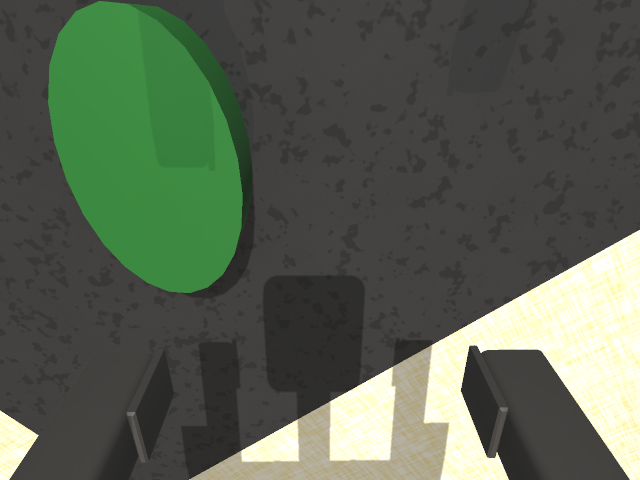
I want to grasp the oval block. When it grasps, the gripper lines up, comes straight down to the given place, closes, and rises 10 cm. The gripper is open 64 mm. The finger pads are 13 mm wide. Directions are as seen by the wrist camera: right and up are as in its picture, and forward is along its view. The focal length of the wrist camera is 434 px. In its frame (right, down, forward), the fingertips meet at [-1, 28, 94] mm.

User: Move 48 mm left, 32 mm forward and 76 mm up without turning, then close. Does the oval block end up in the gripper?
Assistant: Yes

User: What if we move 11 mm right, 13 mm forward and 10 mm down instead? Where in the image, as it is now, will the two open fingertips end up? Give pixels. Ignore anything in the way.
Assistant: [231, 396] and [489, 393]

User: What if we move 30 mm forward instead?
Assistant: [206, 339] and [429, 337]

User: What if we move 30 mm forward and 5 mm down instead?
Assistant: [206, 355] and [429, 353]
